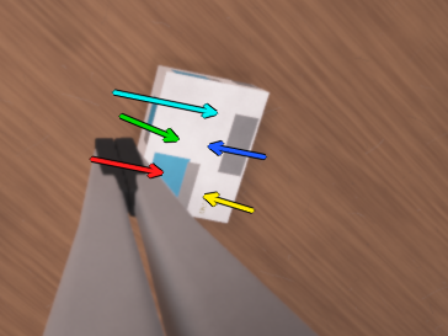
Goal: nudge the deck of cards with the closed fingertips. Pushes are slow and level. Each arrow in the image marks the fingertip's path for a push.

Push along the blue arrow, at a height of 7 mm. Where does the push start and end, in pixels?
From (264, 157) to (210, 146)

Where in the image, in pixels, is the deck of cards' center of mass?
(192, 143)

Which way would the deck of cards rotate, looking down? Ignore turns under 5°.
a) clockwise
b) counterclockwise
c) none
c
